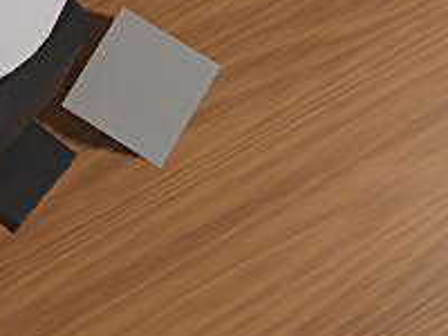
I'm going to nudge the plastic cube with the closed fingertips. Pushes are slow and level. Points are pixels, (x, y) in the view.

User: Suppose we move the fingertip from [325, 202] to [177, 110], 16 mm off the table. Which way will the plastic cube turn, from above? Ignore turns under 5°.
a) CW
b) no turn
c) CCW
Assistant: b
